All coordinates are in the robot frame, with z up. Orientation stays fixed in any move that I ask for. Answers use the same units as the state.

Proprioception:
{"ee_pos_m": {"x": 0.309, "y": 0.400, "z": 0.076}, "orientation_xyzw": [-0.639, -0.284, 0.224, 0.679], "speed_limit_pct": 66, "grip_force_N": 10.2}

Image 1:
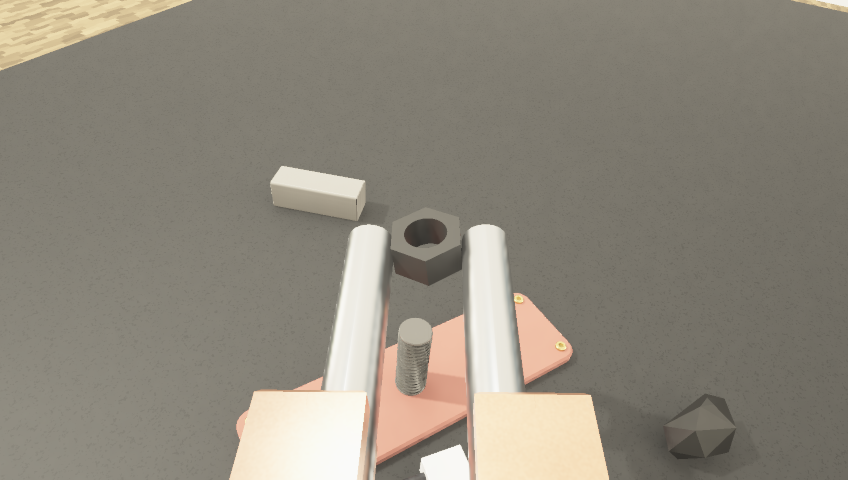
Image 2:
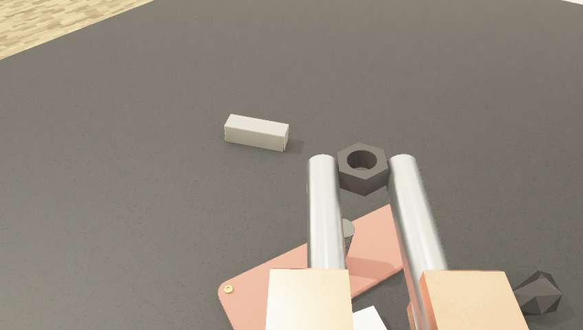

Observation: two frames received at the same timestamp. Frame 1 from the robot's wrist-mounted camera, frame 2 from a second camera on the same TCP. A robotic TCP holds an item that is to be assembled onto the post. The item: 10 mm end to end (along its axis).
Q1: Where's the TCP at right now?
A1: {"x": 0.309, "y": 0.400, "z": 0.076}
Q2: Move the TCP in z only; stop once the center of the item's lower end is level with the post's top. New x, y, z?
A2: {"x": 0.309, "y": 0.400, "z": 0.041}
